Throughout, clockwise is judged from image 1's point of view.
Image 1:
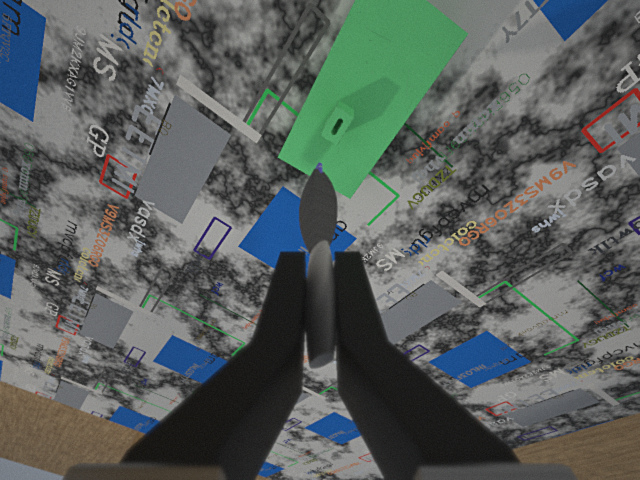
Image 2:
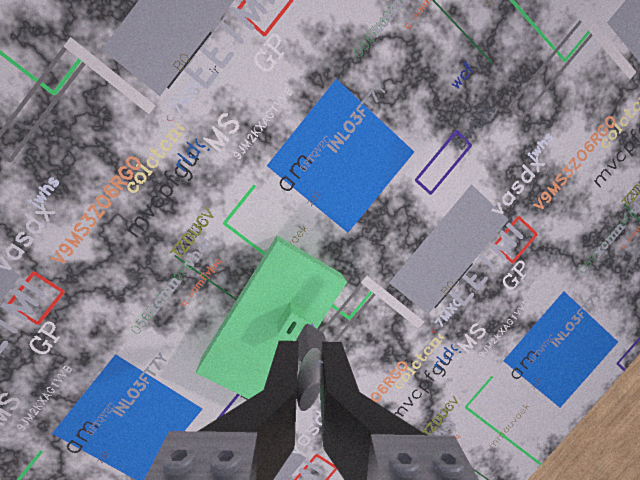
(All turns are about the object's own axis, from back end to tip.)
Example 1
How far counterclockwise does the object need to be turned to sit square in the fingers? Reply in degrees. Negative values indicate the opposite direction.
28
